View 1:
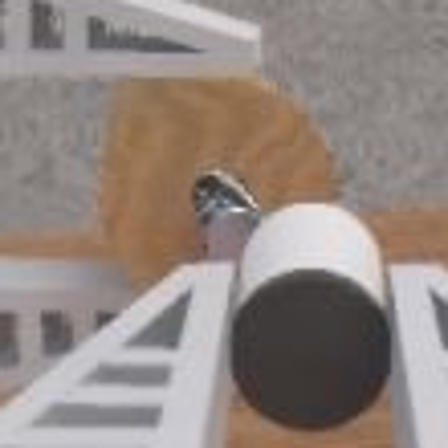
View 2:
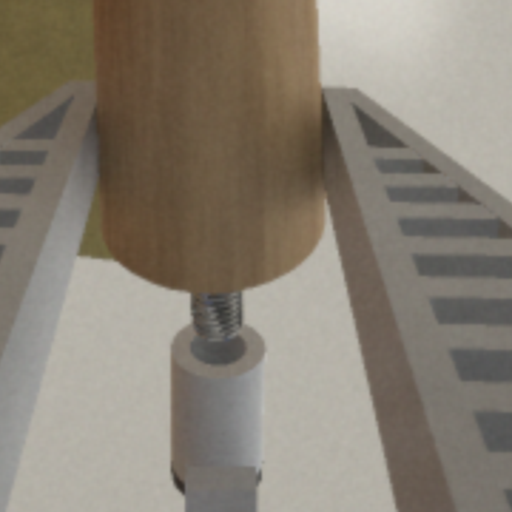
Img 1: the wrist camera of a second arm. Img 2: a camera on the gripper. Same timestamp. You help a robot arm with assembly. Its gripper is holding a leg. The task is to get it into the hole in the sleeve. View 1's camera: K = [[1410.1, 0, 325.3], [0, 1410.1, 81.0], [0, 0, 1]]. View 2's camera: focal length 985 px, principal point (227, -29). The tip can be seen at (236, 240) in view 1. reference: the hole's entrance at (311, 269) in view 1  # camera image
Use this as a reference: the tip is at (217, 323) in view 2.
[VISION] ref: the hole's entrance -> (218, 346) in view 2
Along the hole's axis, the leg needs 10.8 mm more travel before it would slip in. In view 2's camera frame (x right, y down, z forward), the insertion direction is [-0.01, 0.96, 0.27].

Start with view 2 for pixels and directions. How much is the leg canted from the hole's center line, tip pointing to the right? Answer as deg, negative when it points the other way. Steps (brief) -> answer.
Tip at (217, 323)
50 mm back along its center line: (206, 32)
If it were straight, that would be at (221, 8)
The difference has a component of 14.3 px to the left
At about 7.48 px/mm, that's 14.3 / 7.48 = 1.9 mm
Its tail end leans asin(1.9 / 50) = 2° that way, so its tip points to the right
=> +2
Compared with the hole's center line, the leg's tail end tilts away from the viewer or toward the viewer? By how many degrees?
9° toward
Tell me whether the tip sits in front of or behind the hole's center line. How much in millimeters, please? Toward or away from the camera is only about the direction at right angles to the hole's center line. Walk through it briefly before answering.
View 2: tip at (217, 323), hole at (218, 346)
View 1: tip at (236, 240), hole at (311, 269)
Let g be the gap along the axis, d the offset away from view 2's camera, and s the offset to the right in view 2
s ≈ -0.1 mm
In view 2 it looks 3.4 mm out along the axis: 0.8 g + 0.6 d = 3.4
In view 1 it looks -8.9 mm across the axis (right is positive): 1.0 d = -8.9
Solving: g = 10.9 mm, d = -8.9 mm
=> 8.9 mm in front
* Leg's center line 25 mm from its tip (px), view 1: (216, 190)
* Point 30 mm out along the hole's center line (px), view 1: (311, 193)
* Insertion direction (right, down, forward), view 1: [0.01, 0.20, -0.98]
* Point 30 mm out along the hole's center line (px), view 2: (220, 180)
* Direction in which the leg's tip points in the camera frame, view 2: [0.02, 0.91, 0.42]
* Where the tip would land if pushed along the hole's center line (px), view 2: (216, 383)
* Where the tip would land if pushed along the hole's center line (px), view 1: (231, 270)
